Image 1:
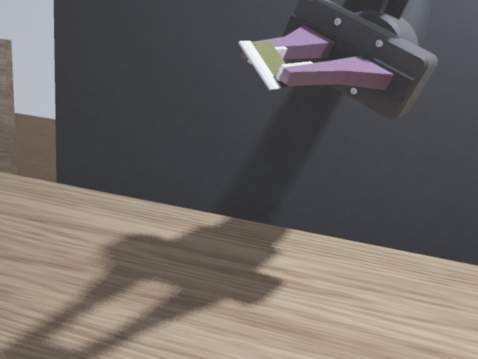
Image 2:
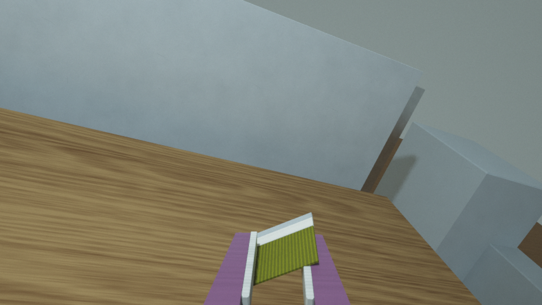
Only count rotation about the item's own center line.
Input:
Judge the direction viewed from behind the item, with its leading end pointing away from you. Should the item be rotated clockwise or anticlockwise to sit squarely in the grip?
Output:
Clockwise
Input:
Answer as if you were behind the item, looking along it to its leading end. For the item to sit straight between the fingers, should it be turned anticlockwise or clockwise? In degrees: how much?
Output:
Clockwise, 25 degrees
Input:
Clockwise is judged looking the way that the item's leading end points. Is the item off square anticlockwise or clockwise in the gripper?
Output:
Anticlockwise
